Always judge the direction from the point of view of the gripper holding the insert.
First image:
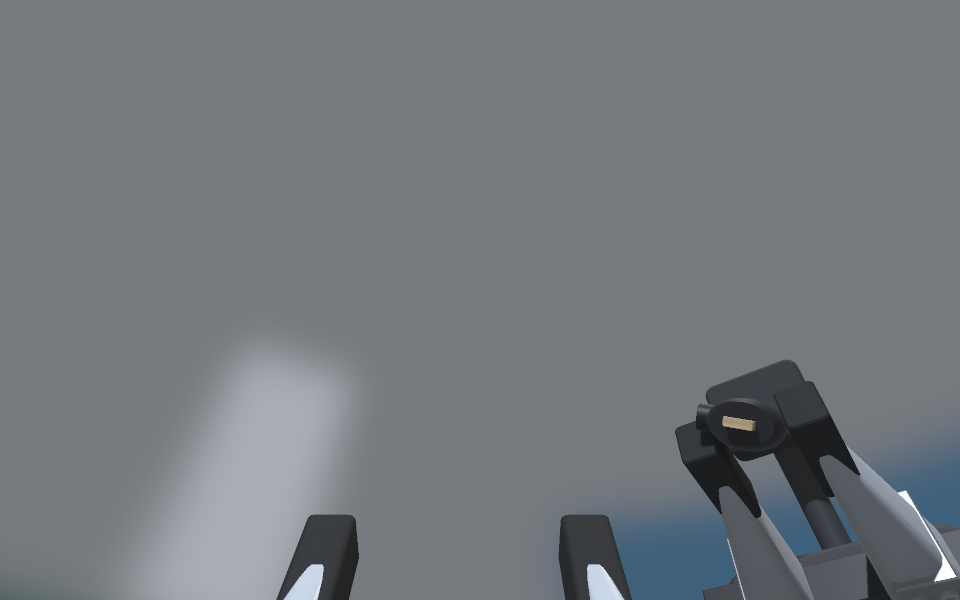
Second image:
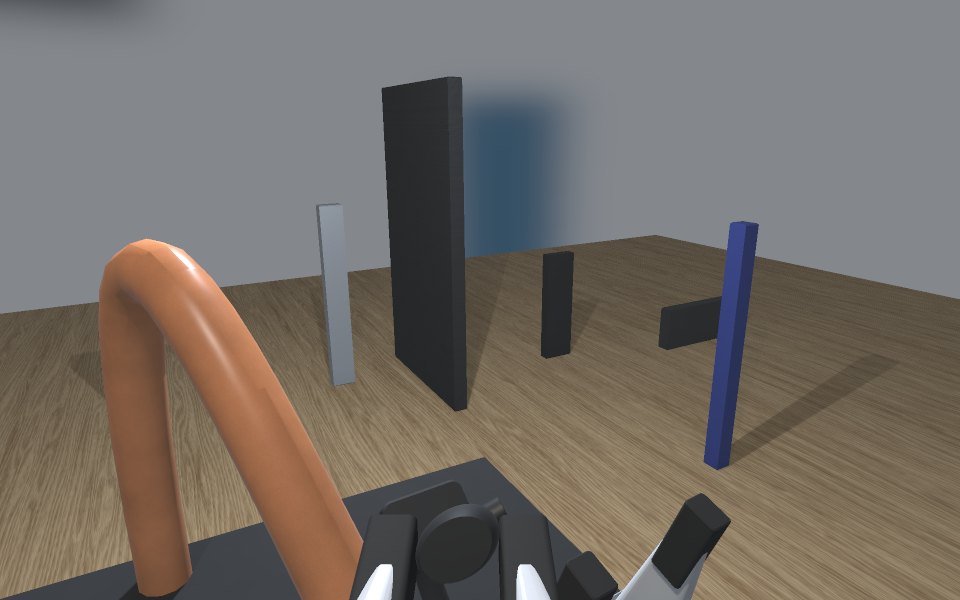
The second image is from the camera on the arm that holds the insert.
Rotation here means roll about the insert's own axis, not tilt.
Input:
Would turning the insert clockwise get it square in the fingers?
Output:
Yes
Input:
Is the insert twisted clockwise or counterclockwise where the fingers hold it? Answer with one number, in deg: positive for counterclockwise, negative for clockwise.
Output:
30
